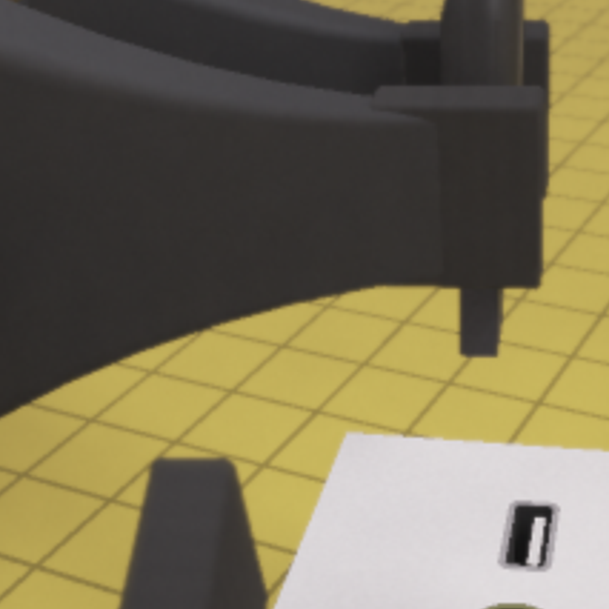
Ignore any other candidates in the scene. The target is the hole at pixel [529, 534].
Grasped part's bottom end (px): (482, 336)
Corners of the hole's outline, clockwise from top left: (516, 504), (553, 507), (544, 567), (504, 564)
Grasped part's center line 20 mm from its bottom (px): (483, 172)
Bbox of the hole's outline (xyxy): [504, 504, 553, 567]
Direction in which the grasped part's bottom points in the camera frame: [0.00, 0.86, 0.51]
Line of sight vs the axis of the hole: 51 deg
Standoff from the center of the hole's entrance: 27.3 mm
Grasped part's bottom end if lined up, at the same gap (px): (533, 353)
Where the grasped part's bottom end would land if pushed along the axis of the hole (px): (484, 515)

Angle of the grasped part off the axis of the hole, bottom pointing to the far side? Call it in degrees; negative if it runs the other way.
-5

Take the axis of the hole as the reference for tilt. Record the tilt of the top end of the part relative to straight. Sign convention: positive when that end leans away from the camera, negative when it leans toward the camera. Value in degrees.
5°

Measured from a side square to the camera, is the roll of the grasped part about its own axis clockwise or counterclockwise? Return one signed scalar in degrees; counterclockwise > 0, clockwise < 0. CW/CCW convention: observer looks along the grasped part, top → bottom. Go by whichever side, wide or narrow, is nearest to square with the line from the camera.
-4

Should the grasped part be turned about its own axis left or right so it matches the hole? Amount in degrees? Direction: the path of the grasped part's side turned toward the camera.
Left, 4 deg

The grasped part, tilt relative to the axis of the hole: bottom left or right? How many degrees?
Left, 1 deg

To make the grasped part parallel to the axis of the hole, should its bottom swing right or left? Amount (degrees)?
Right, 1 deg

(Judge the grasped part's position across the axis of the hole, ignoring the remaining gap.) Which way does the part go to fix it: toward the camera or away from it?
Toward the camera, 4.1 mm.

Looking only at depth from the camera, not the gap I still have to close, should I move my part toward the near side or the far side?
Toward the near side.
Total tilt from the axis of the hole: 5 deg
